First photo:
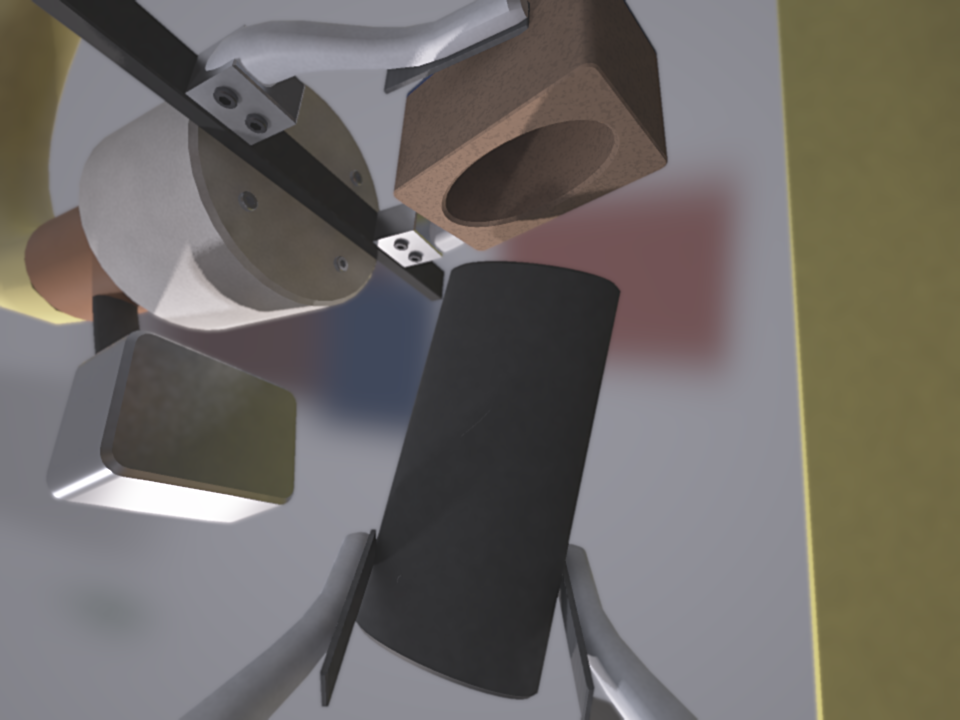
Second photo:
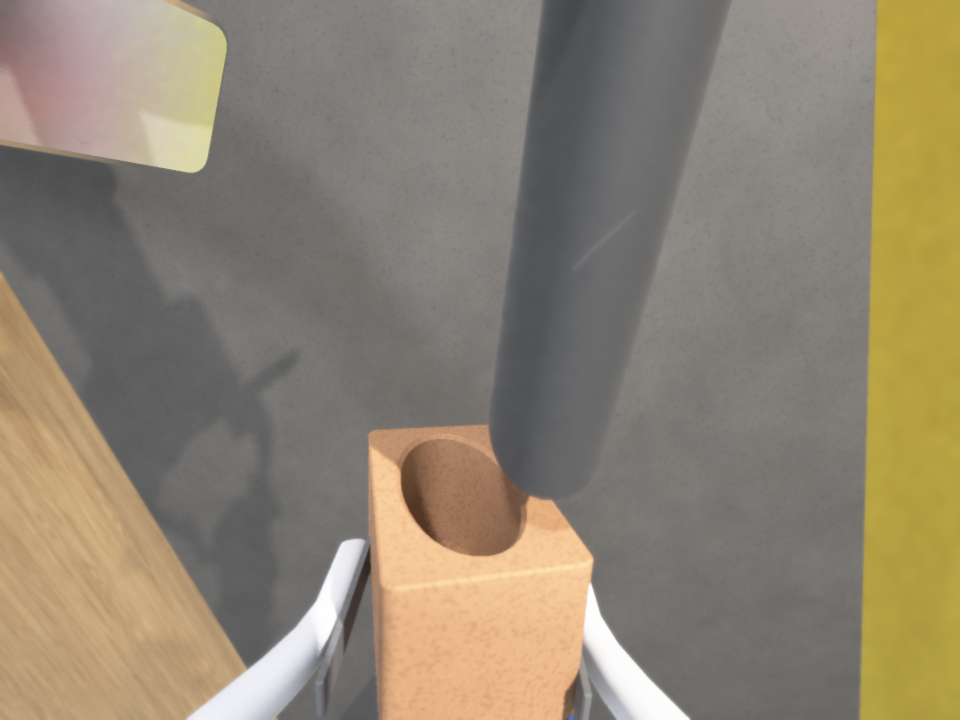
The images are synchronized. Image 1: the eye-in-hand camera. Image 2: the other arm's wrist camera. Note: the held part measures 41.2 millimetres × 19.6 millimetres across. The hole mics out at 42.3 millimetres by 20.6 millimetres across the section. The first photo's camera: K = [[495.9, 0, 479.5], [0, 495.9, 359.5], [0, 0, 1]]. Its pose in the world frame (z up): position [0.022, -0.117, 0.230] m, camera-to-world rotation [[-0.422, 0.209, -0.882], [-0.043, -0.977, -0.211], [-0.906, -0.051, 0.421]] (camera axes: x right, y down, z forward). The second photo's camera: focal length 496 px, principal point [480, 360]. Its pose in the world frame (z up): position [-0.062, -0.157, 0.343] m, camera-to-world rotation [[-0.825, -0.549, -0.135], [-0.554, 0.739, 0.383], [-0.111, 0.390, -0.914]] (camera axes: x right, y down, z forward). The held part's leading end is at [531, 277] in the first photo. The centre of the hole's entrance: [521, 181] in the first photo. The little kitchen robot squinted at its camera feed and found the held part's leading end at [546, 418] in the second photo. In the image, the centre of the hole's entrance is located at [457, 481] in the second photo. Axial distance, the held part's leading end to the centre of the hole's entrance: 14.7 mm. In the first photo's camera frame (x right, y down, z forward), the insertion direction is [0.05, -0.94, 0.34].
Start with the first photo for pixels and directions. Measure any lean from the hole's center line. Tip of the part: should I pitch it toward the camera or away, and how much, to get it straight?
Away, 8°
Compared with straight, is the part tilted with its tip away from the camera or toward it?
It's tilted with its tip toward the camera.
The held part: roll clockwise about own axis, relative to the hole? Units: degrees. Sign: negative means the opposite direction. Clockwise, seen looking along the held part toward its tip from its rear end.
+22
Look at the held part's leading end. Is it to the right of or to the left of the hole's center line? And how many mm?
right, 2.6 mm
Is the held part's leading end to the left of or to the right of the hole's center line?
right
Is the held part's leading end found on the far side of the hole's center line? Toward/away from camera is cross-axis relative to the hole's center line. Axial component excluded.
yes
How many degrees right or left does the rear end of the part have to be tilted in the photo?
12° right.
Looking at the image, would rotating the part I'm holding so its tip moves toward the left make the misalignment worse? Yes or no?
No
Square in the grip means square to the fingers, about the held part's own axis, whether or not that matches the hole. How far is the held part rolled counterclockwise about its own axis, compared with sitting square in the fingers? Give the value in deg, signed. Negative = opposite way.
+23
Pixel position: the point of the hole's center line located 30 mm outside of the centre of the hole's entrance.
[518, 308]
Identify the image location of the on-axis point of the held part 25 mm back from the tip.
[506, 381]
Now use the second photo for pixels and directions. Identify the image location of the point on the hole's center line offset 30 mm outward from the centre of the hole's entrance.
[464, 321]
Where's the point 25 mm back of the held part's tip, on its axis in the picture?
[574, 279]
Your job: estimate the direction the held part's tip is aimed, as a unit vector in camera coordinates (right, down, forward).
[-0.10, 0.87, 0.49]
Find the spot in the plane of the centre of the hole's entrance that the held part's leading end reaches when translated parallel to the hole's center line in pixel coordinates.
[539, 495]
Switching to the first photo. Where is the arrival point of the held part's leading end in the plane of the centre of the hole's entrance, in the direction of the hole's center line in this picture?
[532, 224]
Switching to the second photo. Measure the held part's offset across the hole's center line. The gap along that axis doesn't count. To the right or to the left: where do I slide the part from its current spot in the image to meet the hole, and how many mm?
To the left, 15.0 mm
